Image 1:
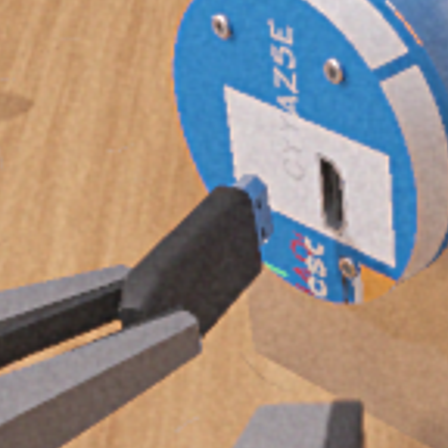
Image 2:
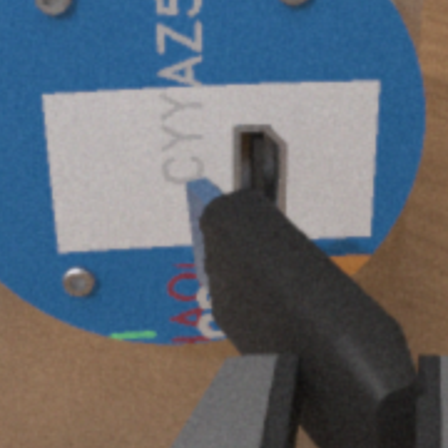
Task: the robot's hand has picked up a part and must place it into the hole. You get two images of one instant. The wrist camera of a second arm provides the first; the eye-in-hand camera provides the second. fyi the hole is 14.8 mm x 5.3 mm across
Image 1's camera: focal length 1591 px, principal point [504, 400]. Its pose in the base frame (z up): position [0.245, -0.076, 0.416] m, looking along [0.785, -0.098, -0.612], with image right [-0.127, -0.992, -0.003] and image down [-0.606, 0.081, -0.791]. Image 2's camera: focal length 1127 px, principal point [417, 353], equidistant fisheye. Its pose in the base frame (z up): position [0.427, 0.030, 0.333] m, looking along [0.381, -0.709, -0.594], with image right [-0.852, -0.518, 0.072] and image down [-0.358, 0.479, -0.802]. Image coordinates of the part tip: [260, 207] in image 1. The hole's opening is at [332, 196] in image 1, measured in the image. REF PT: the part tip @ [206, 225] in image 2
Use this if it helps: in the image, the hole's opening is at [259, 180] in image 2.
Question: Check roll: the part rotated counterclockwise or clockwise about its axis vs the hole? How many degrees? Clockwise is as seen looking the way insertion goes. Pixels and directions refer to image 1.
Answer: 4° counterclockwise

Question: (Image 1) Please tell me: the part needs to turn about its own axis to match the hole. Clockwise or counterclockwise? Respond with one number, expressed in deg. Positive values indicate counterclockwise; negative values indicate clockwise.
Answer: -4

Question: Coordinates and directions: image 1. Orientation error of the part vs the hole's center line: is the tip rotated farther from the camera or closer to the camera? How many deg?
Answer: 18° farther

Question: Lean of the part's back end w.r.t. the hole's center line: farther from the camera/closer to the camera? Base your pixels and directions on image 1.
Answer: closer

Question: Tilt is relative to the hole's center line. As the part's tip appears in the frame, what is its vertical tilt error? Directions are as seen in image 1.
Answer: Tip tilted up

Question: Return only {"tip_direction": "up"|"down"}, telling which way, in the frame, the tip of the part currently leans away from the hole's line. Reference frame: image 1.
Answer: {"tip_direction": "up"}

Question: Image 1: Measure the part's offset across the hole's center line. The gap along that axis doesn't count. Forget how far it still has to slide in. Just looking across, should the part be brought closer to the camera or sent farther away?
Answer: closer

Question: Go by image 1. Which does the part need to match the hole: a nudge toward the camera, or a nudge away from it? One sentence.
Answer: It needs a nudge toward the camera.
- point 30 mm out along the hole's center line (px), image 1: [214, 262]
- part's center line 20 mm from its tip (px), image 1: [211, 259]
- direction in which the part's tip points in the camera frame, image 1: [0.33, -0.56, 0.76]
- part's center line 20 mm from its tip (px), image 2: [276, 302]
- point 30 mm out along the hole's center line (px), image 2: [281, 304]
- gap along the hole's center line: 11.5 mm
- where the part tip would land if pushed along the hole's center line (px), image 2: [203, 183]
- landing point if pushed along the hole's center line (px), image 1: [304, 183]
